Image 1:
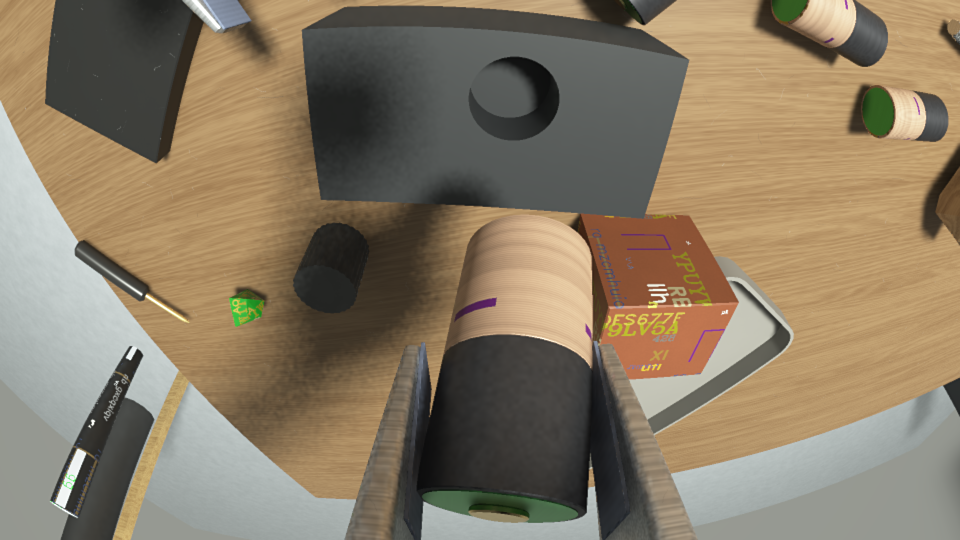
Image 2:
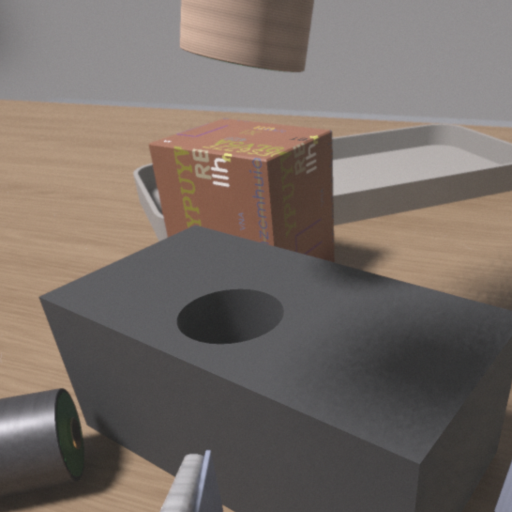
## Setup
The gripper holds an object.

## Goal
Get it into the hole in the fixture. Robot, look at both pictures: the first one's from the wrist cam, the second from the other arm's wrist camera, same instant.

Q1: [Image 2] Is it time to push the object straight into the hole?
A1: Not yet. Tilt the object's tail end 12° left, pivoting on its tip. Shift the object 9.8 mm left and 11.9 mm closer to the camera. Then guide it straight in.
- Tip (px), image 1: [528, 259]
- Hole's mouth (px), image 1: [514, 99]
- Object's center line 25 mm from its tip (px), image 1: [517, 367]
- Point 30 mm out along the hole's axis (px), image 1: [523, 142]
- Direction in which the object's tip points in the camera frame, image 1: [0.14, -0.76, 0.64]
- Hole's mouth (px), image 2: [230, 314]
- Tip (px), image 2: [243, 60]
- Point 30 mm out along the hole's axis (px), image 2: [213, 194]
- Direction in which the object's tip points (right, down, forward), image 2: [-0.18, 0.83, 0.53]
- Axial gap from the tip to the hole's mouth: 53.8 mm
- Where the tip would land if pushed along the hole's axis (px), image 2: [266, 288]
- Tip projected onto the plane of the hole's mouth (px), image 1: [512, 147]
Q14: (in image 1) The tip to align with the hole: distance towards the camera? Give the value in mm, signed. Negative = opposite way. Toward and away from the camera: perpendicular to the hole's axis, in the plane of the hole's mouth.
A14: 15.2
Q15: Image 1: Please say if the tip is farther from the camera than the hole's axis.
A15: Yes
